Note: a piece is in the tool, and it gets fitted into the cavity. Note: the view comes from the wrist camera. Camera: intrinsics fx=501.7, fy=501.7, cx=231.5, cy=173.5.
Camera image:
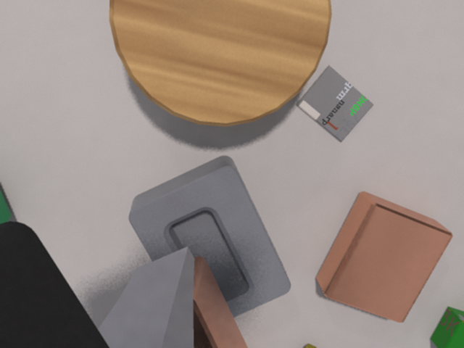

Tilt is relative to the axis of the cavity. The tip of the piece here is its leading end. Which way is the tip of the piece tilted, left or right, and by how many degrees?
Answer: Right, 5 degrees
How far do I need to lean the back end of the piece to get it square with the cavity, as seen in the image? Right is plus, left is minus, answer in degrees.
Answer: 5°
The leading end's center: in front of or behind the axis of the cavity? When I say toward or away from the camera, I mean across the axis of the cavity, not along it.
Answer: behind
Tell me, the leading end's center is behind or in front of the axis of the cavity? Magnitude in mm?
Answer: behind, 4.4 mm
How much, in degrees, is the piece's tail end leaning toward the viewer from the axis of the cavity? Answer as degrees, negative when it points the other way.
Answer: 13
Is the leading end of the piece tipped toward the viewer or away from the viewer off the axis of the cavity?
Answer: away
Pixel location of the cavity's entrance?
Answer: [210, 262]
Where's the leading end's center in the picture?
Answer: [204, 314]
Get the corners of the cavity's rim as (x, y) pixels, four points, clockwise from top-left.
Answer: [165, 229], [209, 209], [252, 292], [210, 311]
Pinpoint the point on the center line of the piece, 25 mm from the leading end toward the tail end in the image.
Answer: [199, 345]
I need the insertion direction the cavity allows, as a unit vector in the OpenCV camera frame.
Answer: [-0.10, -0.29, 0.95]
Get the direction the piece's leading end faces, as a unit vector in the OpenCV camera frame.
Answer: [0.01, -0.08, 1.00]
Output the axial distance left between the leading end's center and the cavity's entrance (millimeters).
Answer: 29.3 mm
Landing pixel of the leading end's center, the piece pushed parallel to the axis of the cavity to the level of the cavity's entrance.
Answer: [201, 273]
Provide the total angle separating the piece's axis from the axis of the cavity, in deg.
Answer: 14°
